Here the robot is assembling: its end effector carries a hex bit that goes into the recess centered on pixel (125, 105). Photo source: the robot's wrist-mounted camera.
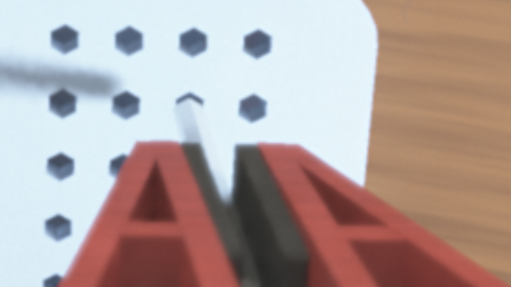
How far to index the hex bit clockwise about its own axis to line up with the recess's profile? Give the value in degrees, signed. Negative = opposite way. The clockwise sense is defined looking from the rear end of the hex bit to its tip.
0
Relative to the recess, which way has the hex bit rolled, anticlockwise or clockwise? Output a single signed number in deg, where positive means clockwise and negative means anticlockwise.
0
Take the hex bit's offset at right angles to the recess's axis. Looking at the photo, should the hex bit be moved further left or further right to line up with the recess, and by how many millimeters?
Further left, 7.4 mm
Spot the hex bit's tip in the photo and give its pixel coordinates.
(188, 111)
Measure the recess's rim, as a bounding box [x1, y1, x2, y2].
[111, 90, 140, 119]
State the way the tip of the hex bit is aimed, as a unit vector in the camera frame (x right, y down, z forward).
[0.02, -0.28, 0.96]
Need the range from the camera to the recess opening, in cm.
19.4 cm
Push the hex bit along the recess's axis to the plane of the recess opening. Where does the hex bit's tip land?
(183, 96)
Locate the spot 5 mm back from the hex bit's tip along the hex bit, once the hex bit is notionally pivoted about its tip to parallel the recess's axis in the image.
(192, 126)
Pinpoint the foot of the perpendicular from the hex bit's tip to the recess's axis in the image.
(129, 121)
